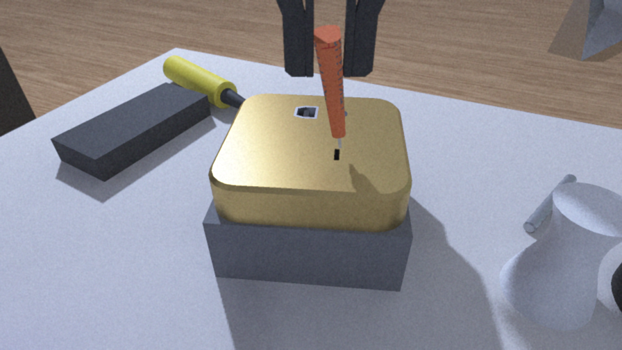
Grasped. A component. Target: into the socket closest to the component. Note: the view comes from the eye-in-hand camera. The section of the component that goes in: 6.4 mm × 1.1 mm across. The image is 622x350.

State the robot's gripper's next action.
Tilt the component's rear end 8.0° to the right and 3.0° away from the viewer, pivoting on its bottom. Turn it 5.4° clockwise, as seen from its rear end. Shift the component 1 mm to the left and 1 mm away from the viewer. Then guide it straight in.
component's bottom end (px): (339, 142)
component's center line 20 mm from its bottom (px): (333, 92)
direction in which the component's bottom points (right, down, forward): [0.14, 0.75, 0.64]
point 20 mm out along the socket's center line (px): (339, 105)
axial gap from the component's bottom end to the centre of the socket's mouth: 6 mm
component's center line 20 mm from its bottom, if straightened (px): (342, 90)
